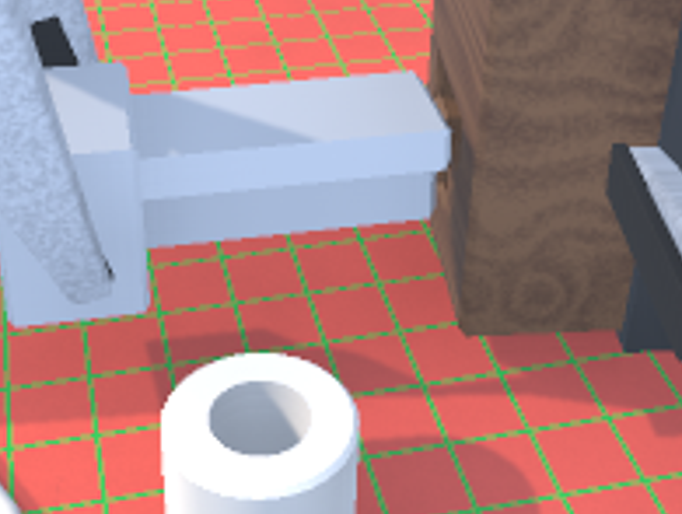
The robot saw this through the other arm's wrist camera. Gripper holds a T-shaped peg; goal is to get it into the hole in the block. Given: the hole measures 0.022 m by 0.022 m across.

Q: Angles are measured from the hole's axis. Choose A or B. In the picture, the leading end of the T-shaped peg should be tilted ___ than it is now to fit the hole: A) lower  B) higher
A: A

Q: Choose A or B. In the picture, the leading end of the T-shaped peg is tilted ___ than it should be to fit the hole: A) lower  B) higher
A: B

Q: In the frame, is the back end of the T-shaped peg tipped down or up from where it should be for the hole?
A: down

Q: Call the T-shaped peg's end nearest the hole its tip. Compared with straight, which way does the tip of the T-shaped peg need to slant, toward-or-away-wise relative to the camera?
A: Toward the camera

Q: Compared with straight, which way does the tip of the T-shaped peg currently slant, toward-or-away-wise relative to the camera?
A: Away from the camera

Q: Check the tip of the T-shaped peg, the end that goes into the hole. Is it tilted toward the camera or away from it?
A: Away from it

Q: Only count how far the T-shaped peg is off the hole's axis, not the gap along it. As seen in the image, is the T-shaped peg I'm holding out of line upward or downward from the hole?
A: downward
